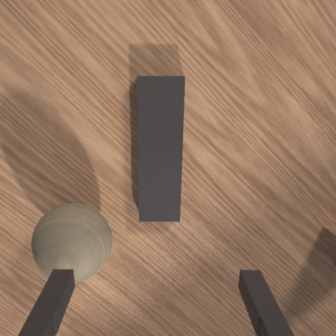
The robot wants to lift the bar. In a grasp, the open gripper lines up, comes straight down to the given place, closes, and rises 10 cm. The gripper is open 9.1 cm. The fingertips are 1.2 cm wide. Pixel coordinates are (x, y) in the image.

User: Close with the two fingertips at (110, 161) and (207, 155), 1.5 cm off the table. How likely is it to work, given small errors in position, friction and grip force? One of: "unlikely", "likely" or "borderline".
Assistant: borderline
